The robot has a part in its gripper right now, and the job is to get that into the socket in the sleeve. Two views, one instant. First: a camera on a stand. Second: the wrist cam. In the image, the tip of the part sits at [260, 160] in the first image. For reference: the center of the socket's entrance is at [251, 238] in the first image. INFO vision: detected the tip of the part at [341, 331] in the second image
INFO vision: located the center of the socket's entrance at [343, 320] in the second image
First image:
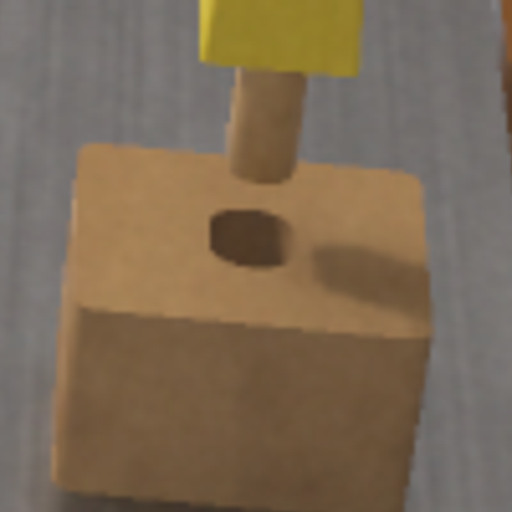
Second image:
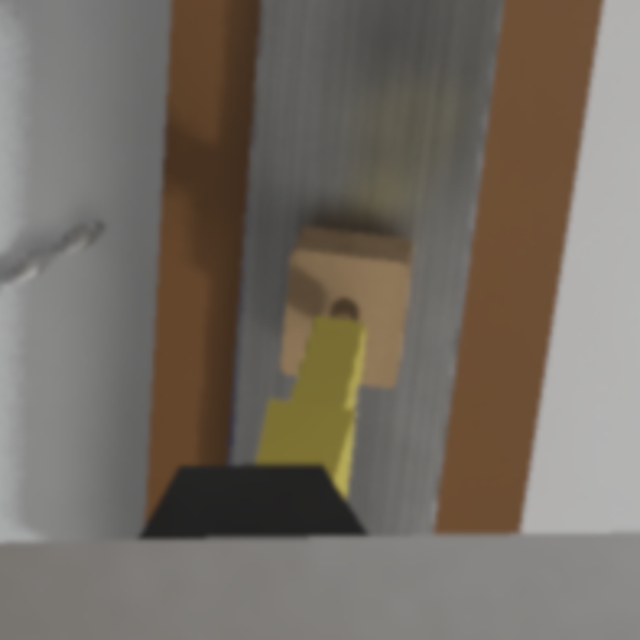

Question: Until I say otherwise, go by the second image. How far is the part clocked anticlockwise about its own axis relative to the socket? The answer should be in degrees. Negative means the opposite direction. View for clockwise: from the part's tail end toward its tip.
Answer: 0
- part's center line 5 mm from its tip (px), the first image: [278, 32]
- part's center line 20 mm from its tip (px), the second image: [320, 412]
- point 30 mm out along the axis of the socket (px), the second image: [311, 443]
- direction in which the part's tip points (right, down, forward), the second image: [0.16, -0.42, 0.89]
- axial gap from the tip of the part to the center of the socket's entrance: 3.1 mm
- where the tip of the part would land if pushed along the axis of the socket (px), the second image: [344, 320]
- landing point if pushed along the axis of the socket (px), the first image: [249, 238]
